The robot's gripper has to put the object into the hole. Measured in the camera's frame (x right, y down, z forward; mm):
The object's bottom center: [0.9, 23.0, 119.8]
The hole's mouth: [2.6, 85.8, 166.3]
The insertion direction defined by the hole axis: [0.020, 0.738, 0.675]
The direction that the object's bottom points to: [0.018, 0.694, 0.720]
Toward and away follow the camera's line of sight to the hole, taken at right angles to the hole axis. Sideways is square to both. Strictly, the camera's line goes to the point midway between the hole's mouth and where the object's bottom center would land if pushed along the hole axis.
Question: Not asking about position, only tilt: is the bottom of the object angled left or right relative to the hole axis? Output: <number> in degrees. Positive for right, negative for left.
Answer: 0.0

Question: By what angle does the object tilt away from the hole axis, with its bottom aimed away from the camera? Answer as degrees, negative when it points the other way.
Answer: +3.6

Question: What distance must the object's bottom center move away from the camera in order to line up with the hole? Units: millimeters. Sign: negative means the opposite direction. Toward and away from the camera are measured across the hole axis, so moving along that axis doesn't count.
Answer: -8.1
